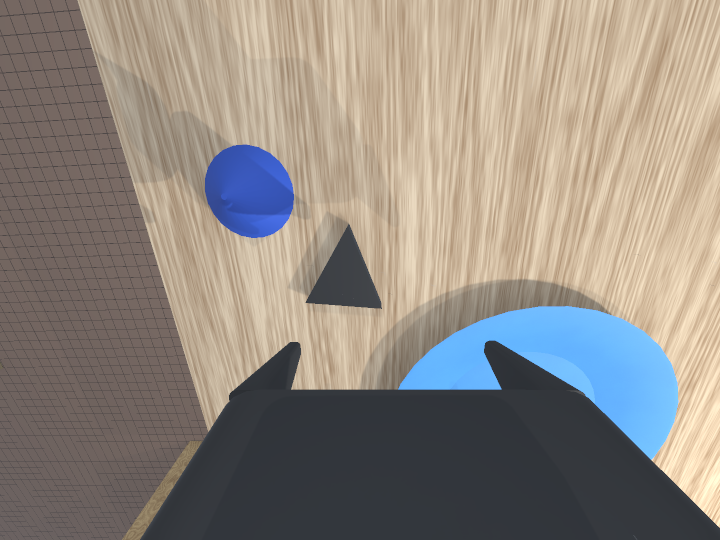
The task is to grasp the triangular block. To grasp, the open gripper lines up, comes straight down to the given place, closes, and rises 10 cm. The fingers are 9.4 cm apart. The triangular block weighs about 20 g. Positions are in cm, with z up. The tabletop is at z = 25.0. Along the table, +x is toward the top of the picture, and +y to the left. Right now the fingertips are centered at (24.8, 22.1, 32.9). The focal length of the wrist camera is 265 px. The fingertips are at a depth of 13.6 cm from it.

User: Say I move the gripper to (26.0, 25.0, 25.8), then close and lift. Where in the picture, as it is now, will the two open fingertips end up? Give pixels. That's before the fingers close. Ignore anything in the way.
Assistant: (284, 277) and (408, 275)

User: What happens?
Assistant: It slips out of the fingers as they lift.

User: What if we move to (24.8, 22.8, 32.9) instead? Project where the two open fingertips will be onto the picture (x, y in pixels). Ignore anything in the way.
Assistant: (286, 347) and (469, 347)

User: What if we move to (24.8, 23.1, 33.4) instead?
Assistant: (278, 353) and (467, 352)

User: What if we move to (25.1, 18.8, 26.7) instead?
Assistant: (365, 294) and (496, 292)

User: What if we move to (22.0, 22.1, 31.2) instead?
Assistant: (310, 370) and (465, 369)
